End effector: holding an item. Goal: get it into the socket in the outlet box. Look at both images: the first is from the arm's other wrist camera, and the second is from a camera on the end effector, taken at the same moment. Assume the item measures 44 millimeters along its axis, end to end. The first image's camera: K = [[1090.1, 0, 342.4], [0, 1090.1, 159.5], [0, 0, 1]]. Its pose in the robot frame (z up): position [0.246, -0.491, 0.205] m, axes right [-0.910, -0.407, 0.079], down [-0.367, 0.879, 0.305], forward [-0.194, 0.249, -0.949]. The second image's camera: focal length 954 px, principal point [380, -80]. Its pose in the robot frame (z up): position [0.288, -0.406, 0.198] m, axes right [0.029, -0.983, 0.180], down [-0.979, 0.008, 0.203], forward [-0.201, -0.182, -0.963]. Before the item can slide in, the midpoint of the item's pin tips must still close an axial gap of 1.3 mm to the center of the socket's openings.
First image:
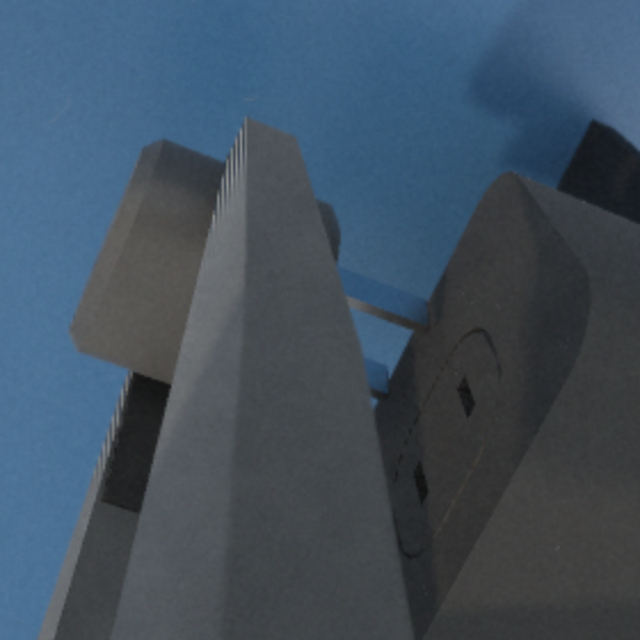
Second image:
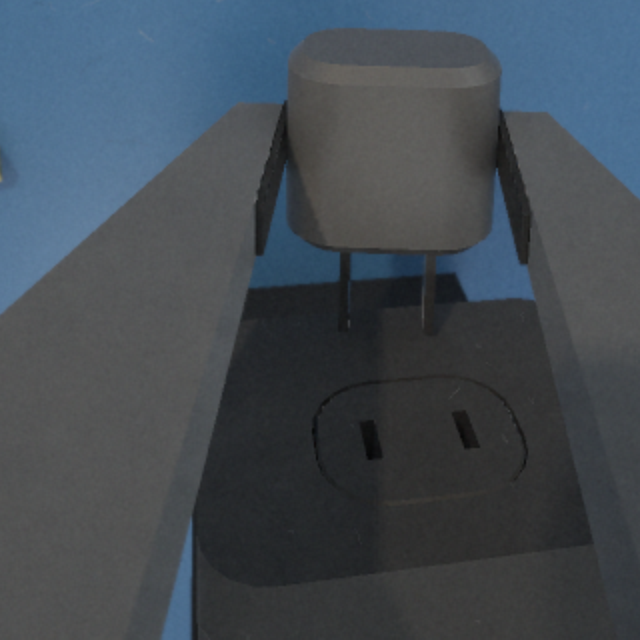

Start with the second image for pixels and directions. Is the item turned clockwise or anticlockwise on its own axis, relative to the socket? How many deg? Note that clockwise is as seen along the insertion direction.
11.0° clockwise
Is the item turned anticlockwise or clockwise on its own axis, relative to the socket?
clockwise
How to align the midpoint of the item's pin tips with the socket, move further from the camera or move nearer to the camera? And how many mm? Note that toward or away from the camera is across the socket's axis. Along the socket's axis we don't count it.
21.5 mm nearer
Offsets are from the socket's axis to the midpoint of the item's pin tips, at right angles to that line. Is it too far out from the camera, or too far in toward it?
Too far out from the camera, 21.5 mm.
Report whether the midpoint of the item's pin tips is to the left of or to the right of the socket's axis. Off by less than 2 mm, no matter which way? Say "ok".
left
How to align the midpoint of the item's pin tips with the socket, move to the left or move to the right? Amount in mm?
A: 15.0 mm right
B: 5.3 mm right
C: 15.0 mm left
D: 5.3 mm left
B
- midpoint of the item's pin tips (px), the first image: [407, 351]
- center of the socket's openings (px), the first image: [443, 439]
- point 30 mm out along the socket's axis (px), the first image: [211, 357]
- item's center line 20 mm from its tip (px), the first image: [275, 302]
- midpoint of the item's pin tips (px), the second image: [385, 322]
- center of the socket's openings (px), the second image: [418, 434]
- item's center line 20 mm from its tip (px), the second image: [389, 202]
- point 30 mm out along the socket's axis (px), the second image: [427, 225]
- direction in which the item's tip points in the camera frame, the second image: [-0.03, 0.98, 0.20]
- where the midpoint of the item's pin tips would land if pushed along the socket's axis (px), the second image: [385, 330]
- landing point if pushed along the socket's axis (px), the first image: [415, 354]
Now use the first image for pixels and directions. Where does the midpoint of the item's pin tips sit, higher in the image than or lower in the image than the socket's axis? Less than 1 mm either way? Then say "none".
higher
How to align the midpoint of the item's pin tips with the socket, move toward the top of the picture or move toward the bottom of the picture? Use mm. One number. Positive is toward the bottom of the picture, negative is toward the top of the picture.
9.0
